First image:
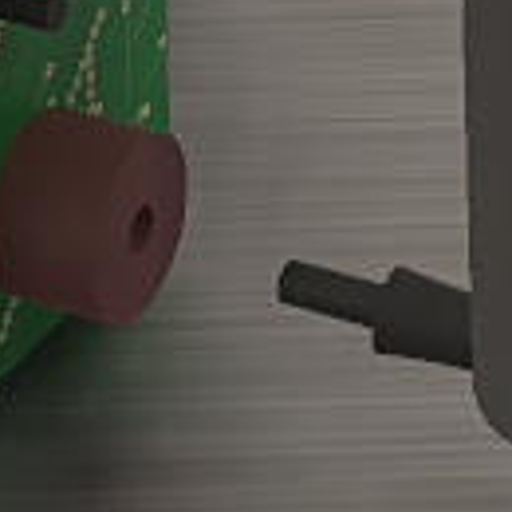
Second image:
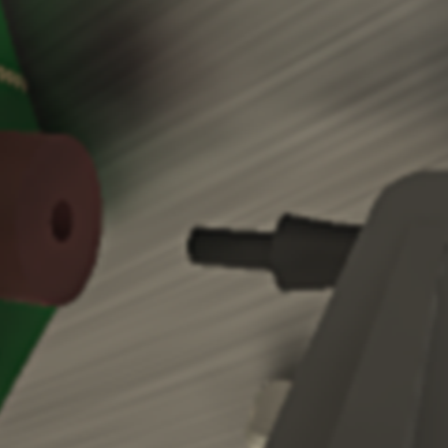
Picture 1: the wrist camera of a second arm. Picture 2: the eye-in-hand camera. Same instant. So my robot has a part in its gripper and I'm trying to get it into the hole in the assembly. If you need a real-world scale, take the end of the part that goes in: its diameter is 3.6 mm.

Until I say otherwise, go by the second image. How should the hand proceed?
Shift the part 1 mm up in the image and 1 mm towards the camera. Then slide it straight in.
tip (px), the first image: (286, 280)
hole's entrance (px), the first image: (141, 229)
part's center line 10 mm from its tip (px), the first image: (403, 313)
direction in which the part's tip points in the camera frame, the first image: [-0.89, -0.24, 0.38]
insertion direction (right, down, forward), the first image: [-0.89, -0.24, 0.38]
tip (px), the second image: (194, 245)
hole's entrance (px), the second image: (62, 221)
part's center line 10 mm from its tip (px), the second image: (296, 253)
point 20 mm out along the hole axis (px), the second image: (252, 237)
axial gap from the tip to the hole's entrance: 14 mm
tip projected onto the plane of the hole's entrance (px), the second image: (67, 233)
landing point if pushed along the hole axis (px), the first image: (132, 238)

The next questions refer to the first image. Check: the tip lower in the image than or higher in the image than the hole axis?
lower

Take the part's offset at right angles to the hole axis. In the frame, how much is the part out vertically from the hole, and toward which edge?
1 mm, toward the bottom edge
